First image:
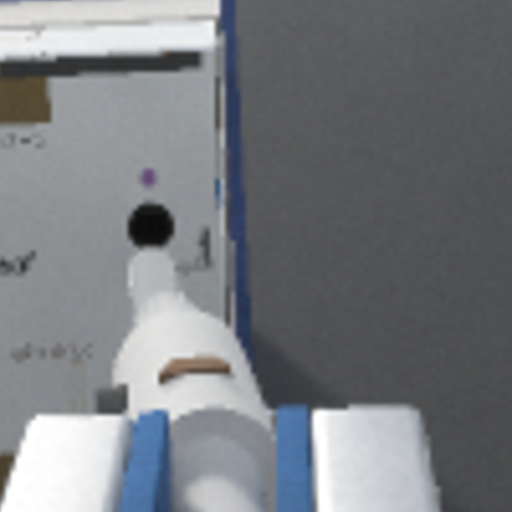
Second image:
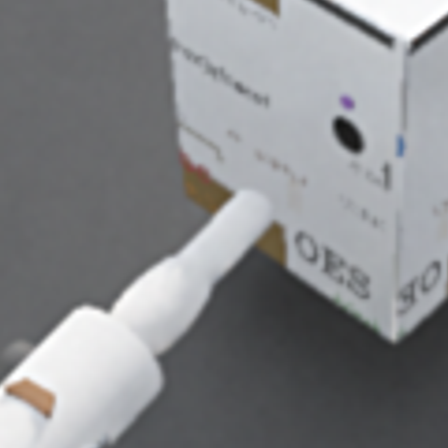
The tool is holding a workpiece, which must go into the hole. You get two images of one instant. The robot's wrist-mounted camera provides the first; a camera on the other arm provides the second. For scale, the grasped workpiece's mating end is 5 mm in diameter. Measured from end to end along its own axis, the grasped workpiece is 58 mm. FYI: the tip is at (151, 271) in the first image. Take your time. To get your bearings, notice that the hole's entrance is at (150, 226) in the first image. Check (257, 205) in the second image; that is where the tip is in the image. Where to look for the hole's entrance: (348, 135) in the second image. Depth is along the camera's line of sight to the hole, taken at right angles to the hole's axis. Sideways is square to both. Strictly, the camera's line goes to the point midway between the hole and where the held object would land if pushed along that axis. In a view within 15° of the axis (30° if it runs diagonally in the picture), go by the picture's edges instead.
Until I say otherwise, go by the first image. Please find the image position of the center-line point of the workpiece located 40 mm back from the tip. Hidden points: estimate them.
(204, 465)
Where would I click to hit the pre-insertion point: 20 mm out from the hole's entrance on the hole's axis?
(143, 295)
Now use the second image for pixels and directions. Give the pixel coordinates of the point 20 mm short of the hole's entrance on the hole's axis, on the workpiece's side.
(229, 226)
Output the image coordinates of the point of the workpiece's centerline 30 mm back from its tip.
(83, 387)
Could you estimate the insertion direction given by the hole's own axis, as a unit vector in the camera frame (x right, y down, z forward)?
[0.64, -0.51, 0.58]
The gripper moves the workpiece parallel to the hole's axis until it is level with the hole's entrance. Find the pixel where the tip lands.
(352, 133)
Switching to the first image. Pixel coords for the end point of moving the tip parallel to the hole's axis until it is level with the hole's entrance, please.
(156, 218)
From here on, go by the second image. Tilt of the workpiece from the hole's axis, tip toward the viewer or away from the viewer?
away
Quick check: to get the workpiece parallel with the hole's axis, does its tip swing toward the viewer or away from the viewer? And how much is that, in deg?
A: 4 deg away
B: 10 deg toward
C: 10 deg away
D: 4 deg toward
D
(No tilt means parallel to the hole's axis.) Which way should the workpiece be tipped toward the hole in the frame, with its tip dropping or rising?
dropping
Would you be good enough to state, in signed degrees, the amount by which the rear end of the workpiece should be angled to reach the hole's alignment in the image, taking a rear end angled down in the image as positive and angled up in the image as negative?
-7°
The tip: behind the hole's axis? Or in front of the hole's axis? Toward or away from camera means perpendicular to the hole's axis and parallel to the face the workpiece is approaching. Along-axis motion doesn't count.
in front
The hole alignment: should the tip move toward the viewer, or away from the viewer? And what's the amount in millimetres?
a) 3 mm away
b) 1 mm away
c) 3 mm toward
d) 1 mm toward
b
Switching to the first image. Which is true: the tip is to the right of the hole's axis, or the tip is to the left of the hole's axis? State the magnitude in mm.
right, 1 mm
